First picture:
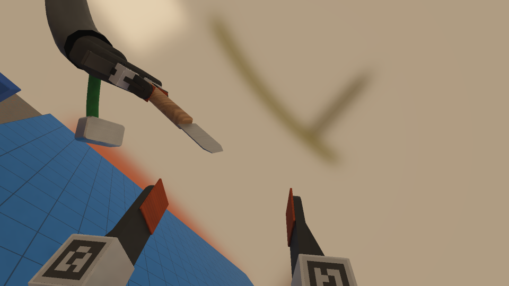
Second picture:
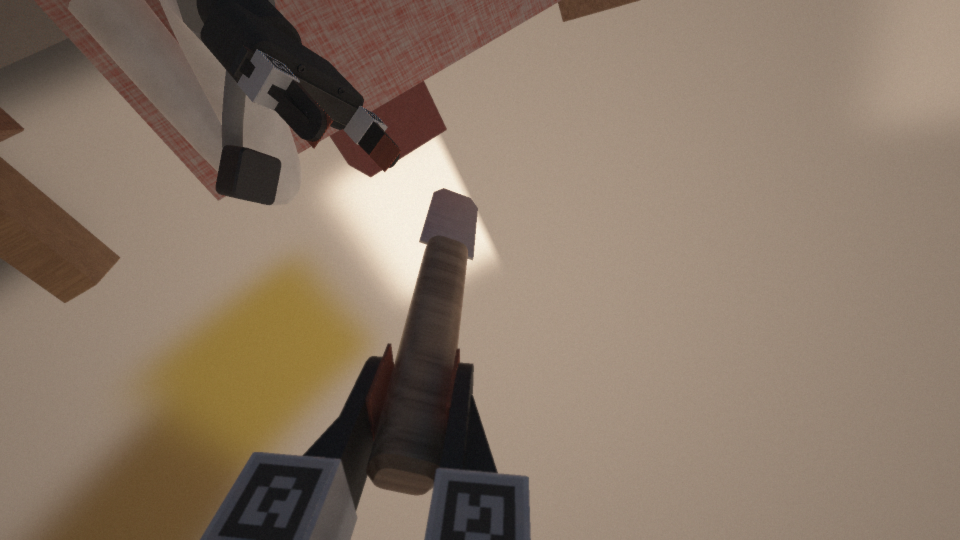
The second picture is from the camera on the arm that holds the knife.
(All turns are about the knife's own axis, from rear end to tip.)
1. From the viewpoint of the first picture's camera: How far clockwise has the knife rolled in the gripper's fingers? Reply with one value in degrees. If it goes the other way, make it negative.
-20

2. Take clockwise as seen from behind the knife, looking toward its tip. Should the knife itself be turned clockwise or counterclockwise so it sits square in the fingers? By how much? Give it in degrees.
20° counterclockwise

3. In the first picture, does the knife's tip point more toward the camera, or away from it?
toward

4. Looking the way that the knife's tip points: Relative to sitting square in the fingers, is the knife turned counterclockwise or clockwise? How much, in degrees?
20° clockwise

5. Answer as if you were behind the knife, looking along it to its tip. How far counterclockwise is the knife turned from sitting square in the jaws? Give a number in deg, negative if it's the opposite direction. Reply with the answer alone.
-20
